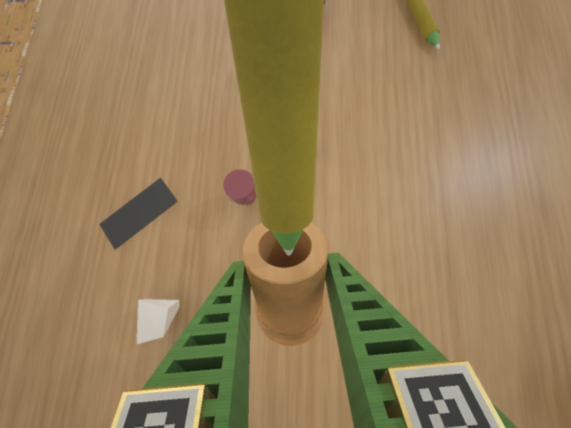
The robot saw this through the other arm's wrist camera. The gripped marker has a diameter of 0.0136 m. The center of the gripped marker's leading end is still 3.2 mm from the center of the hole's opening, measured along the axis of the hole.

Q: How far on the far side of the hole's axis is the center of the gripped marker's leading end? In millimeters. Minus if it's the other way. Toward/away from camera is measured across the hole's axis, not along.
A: -6.0
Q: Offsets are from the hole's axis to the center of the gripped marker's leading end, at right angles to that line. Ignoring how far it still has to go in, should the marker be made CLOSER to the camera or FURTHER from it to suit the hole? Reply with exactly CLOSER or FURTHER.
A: FURTHER
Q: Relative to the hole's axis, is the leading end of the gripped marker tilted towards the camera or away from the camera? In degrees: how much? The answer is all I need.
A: 0.2 degrees away
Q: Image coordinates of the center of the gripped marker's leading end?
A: (289, 253)
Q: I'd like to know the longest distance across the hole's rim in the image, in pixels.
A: 54
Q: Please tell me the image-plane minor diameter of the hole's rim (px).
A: 42
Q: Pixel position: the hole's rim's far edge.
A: (283, 225)
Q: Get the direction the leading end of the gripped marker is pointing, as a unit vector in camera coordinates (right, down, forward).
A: [0.05, 0.71, 0.70]
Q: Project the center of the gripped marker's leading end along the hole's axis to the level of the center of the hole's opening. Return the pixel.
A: (289, 259)
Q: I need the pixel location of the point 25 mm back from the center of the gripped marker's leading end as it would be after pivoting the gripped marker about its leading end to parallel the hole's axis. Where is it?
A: (284, 187)
